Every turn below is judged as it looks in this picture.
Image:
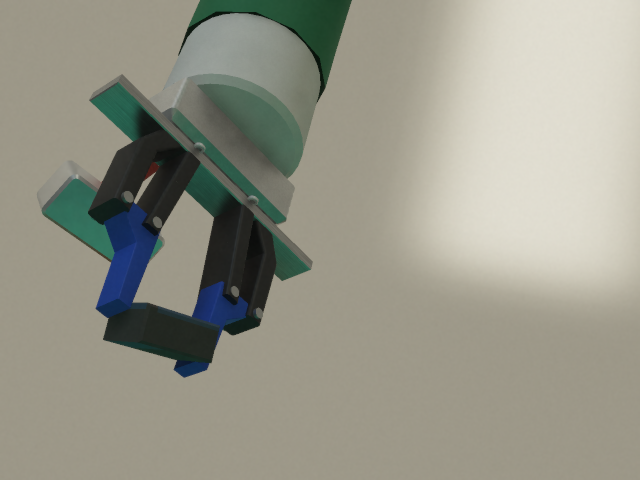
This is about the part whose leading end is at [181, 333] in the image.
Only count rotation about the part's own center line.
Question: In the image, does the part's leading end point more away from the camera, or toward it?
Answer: toward

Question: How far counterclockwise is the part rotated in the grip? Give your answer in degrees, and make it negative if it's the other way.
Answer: 20

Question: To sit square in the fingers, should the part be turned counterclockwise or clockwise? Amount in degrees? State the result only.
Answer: clockwise, 20°
